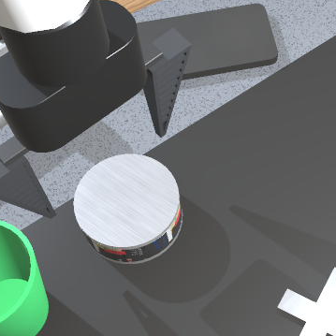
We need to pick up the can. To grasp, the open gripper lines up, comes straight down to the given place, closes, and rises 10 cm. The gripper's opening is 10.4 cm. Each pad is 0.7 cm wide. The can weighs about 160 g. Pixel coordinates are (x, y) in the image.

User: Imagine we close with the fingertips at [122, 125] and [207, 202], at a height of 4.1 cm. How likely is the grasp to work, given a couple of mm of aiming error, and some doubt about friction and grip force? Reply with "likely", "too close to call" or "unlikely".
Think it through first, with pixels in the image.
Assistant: Way in: clear.
Between the pads: nothing. They close 0.6 cm short of it.
Answer: unlikely
